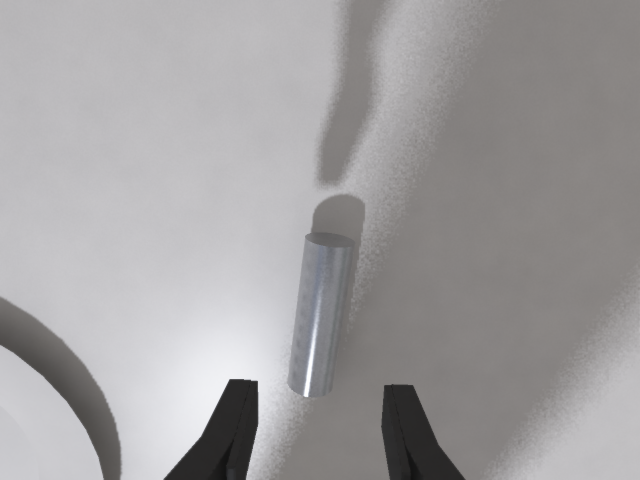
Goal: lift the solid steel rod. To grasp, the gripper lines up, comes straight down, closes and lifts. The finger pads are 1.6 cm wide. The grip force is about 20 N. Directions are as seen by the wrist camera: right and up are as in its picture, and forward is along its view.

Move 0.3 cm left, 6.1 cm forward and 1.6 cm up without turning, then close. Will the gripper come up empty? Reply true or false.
true

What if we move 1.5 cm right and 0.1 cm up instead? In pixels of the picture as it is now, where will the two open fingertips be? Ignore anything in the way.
(305, 398) and (429, 402)

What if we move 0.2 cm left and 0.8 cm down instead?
(251, 427) and (375, 431)
